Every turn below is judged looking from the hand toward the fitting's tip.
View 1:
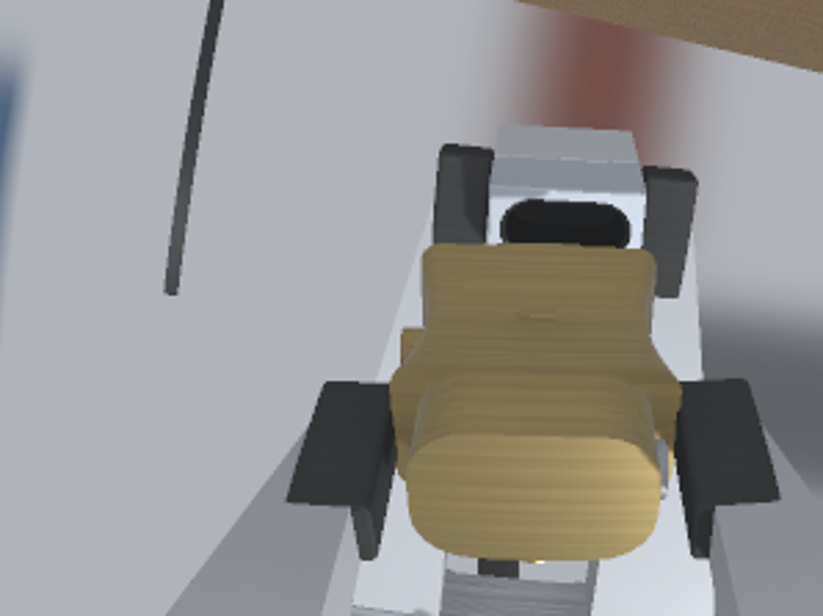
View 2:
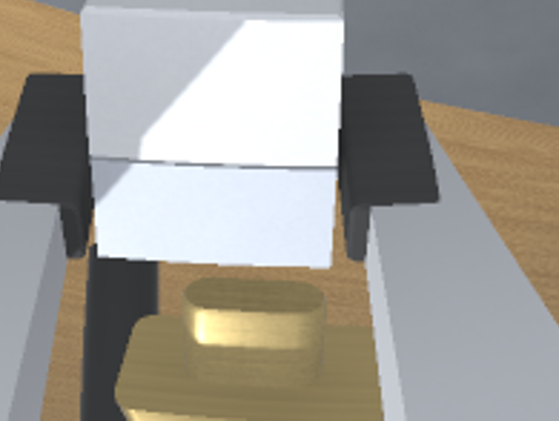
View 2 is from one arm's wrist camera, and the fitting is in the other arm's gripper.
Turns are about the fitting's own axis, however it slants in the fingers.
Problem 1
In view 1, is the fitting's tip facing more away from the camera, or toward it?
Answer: away
